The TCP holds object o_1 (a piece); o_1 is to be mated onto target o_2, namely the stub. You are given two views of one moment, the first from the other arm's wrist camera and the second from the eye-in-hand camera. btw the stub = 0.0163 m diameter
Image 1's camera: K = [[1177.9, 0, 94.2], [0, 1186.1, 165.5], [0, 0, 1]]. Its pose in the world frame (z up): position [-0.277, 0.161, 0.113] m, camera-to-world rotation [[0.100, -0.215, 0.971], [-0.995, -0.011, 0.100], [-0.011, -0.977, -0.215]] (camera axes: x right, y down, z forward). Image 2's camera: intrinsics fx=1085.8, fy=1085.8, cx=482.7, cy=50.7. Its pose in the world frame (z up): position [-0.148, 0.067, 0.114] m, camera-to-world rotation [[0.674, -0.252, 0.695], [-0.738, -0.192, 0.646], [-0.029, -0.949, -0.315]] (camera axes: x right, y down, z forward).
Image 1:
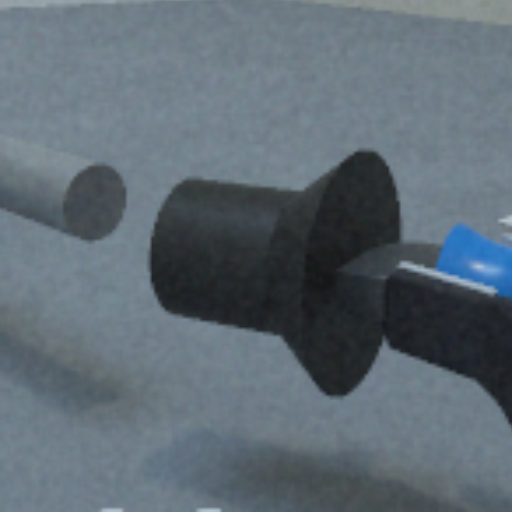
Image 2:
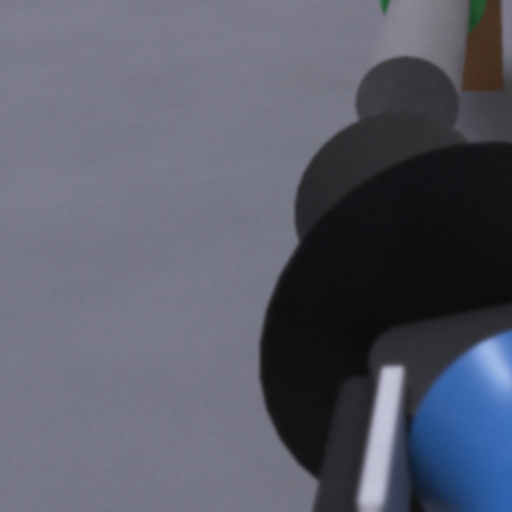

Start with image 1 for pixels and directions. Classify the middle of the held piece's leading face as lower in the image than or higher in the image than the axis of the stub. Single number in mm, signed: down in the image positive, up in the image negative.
+2.4
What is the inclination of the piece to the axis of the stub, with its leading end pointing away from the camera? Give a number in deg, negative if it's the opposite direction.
-17
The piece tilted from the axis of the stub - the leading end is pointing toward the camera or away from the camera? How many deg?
17 degrees toward
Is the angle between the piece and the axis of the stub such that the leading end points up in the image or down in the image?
Down
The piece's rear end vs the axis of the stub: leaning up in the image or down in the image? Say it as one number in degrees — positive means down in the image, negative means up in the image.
-9
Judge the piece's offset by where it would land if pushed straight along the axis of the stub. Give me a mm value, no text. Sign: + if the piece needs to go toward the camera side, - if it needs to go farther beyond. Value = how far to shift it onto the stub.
1.4
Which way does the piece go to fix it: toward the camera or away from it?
Toward the camera, 1.4 mm.
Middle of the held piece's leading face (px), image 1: (185, 246)
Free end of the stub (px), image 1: (95, 202)
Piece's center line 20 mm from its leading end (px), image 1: (280, 261)
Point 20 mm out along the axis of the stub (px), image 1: (155, 222)
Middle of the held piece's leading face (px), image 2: (392, 203)
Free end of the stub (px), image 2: (407, 105)
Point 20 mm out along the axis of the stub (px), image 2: (395, 157)
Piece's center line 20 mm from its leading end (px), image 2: (432, 272)
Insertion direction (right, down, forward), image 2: [0.02, -0.32, 0.95]
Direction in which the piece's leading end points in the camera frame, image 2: [-0.31, -0.27, 0.91]
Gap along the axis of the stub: 28.9 mm
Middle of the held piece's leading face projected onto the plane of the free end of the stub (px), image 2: (410, 121)
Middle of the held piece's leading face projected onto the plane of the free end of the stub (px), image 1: (97, 215)
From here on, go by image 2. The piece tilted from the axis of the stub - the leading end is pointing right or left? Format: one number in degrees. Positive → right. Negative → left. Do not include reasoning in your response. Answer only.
-18
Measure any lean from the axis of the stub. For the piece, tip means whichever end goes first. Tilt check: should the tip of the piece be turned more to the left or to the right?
right
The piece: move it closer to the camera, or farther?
Closer
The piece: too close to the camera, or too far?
Too far
